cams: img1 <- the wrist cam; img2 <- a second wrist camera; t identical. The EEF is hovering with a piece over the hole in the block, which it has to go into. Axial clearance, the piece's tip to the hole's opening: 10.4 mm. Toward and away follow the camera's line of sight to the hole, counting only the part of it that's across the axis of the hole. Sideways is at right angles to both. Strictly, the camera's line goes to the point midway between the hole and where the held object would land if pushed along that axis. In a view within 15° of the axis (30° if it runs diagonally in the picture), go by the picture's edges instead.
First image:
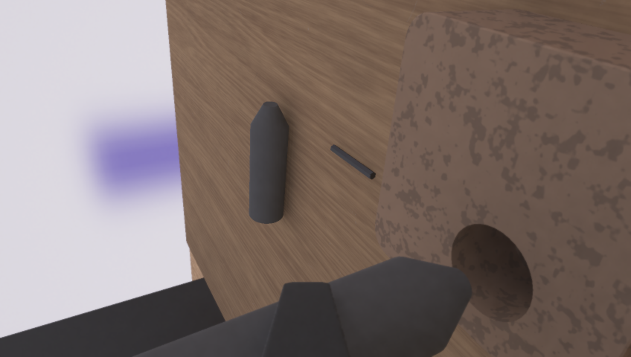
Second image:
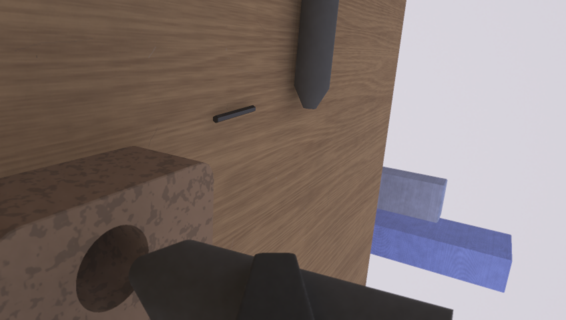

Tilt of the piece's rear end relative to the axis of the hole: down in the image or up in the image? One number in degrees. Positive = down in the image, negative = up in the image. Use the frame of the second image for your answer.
-3

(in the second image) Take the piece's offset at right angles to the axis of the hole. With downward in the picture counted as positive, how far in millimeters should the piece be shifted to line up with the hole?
+2.3 mm

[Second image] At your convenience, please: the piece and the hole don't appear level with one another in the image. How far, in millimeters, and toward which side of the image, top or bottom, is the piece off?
Toward the top, 2.3 mm

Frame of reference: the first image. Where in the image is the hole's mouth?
(488, 272)

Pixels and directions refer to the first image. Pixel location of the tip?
(458, 284)

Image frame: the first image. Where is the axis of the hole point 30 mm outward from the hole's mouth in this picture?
(411, 304)

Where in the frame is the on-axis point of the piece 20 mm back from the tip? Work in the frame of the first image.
(404, 308)

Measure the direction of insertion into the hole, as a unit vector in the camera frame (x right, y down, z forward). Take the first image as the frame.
[0.87, -0.19, 0.46]

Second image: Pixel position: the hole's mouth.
(115, 268)

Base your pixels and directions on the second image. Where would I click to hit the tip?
(140, 270)

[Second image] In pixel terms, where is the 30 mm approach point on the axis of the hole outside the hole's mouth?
(183, 297)

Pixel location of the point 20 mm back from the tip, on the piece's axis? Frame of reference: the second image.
(188, 286)

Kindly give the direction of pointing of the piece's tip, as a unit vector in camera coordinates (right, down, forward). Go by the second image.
[-0.89, -0.13, 0.43]

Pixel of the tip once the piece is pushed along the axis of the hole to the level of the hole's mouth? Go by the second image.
(118, 261)

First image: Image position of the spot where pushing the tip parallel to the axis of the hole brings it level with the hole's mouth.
(483, 274)
